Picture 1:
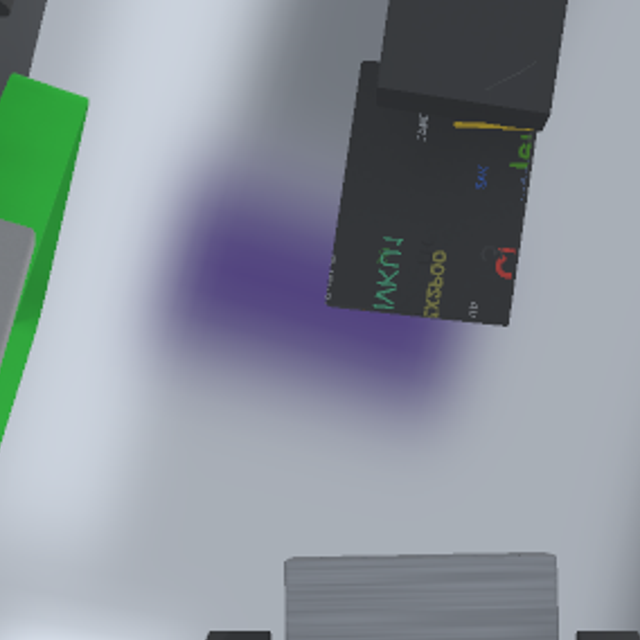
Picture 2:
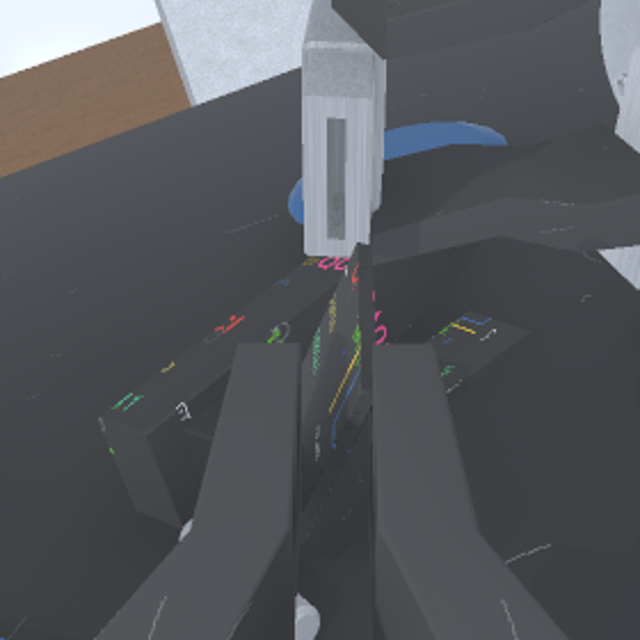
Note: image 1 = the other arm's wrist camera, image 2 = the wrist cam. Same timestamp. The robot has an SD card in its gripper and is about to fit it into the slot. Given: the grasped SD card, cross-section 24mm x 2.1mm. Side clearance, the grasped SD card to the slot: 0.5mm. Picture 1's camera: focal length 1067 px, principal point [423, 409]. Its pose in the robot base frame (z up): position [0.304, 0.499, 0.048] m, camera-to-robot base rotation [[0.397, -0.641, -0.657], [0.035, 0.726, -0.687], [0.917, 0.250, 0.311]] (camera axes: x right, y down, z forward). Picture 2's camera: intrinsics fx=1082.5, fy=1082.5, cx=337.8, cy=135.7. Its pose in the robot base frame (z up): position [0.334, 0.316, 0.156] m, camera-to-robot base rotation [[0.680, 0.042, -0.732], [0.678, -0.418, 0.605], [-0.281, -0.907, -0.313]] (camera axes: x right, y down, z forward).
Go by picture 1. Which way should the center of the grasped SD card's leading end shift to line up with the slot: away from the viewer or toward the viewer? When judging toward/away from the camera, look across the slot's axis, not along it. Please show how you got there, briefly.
Picture 1: leading end at [414, 315], slot at [420, 556]
Picture 2: leading end at [333, 310], slot at [336, 181]
Let g be the gap along the axis, d the offset away from picture 1's camera, and s the offset to the right in picture 1
s ≈ -0.1 mm
In picture 1 it looks 30.0 mm out along the axis: 1.0 g + 0.05 d = 30.0
In picture 2 it looks 1.9 mm across the axis (right is positive): -1.0 d - 0.07 s = 1.9
Solving: g = 30.1 mm, d = -1.9 mm
Answer: Away

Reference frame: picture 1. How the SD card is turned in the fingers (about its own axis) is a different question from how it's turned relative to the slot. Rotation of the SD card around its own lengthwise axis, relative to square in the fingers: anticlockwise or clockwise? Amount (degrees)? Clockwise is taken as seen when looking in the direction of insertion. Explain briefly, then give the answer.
Across its leading end, its midline runs from [327, 306] to [506, 325]
Square in the fingers, that would run from [320, 301] to [508, 329]
So it's rolled about 20° clockwise
Answer: 20 deg clockwise

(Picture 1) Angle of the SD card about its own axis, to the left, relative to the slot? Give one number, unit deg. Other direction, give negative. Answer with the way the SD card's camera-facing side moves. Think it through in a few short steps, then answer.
Across its leading end, its midline runs from [327, 306] to [506, 325]
Matched to the slot, that would run from [320, 301] to [508, 329]
So it's rolled about 20° to the left
Answer: 20

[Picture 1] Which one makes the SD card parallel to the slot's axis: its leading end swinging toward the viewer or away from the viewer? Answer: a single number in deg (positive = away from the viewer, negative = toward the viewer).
-4
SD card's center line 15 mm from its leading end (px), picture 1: [432, 198]
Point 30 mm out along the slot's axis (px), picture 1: [415, 319]
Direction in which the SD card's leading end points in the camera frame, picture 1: [-0.15, 0.99, -0.02]
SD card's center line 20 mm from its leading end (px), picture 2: [332, 402]
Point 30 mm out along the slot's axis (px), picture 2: [320, 308]
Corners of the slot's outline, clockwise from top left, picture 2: [326, 117], [346, 118], [345, 239], [327, 238]
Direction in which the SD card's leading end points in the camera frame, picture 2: [0.00, -0.43, 0.90]
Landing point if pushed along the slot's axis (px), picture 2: [347, 182]
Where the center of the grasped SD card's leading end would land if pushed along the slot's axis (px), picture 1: [418, 557]

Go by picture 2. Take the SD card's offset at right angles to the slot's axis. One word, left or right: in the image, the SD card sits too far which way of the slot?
right

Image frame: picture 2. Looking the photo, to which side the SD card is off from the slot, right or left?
Right
